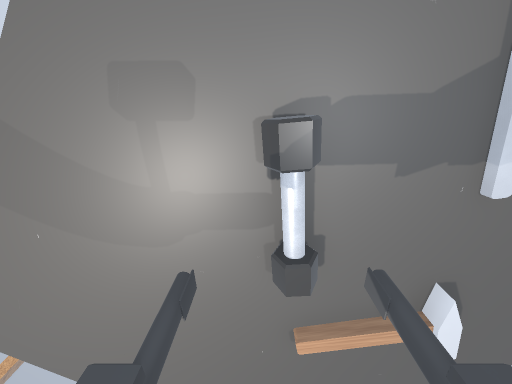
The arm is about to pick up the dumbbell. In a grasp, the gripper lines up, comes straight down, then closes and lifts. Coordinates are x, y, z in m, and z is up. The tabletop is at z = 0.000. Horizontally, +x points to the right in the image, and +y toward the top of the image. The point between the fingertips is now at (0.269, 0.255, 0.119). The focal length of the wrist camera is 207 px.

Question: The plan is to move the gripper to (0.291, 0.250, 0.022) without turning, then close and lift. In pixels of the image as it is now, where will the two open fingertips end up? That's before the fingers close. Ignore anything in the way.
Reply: (242, 213) and (341, 211)

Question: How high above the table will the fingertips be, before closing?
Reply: 0.022 m

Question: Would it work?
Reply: Yes.

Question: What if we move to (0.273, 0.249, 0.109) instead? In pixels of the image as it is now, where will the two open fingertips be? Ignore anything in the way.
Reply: (206, 274) and (363, 272)

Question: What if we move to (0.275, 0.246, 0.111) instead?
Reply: (209, 281) and (366, 279)

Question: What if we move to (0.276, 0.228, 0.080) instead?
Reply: (220, 268) and (345, 266)

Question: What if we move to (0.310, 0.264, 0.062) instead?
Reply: (261, 220) and (385, 218)
